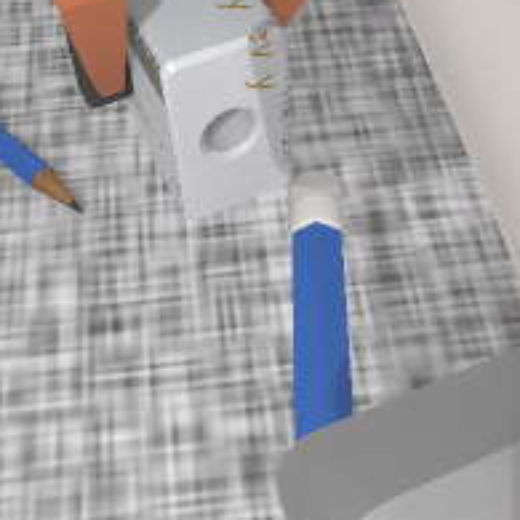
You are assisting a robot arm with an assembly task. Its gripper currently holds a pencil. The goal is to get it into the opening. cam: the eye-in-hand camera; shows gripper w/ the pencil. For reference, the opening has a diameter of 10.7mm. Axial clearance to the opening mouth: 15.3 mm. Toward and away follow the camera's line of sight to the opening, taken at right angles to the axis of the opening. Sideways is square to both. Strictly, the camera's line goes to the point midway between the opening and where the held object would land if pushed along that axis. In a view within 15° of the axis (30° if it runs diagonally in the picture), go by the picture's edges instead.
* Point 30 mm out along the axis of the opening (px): [300, 245]
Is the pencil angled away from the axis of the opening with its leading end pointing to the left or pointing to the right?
Right
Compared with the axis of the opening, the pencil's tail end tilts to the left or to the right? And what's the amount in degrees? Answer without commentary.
21° left
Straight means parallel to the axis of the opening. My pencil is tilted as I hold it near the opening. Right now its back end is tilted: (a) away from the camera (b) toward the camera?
b
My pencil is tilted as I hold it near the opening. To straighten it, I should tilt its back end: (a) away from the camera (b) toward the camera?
a
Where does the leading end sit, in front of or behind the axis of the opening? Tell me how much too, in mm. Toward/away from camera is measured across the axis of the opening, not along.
8.6 mm behind
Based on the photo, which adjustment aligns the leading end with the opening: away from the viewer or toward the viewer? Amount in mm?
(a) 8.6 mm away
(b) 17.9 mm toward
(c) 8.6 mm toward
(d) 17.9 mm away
c
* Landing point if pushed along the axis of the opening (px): [280, 137]
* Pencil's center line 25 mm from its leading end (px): [318, 288]
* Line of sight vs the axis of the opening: 48°
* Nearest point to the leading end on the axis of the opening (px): [264, 188]
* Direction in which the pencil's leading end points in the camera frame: [0.01, -0.71, 0.70]
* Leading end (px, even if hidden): [315, 188]
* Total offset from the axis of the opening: 11.6 mm
